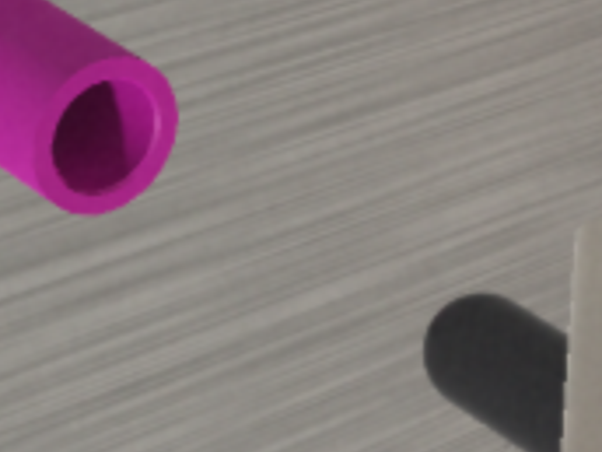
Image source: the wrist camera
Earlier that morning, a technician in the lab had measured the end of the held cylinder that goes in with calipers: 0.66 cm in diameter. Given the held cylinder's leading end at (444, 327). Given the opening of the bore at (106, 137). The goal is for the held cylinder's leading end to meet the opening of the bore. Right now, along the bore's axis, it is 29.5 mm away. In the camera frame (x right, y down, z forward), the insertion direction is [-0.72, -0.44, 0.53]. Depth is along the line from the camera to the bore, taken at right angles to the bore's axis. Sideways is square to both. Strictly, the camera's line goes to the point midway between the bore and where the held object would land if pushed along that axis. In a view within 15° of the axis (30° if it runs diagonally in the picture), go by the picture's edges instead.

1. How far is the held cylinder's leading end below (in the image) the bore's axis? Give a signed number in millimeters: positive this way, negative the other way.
-1.4

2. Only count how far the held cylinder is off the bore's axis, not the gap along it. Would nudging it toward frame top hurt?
Yes

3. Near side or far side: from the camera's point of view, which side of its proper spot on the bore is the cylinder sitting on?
Far side

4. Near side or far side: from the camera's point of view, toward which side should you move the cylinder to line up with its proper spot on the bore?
Near side

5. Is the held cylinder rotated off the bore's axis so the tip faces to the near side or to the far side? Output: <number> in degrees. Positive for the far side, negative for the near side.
0
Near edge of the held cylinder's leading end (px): (429, 317)
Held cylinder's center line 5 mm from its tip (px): (504, 366)
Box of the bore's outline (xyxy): [55, 81, 156, 192]
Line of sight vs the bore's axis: 42°
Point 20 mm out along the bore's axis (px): (311, 271)
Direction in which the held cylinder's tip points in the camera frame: [-0.72, -0.44, 0.54]
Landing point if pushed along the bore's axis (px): (131, 124)
